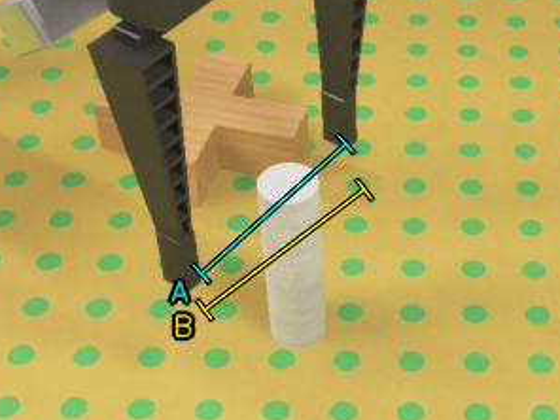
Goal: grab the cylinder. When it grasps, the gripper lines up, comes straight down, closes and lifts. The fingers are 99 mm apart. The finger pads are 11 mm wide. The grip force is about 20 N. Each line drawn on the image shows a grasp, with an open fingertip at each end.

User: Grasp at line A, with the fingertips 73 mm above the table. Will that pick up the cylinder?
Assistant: Yes.
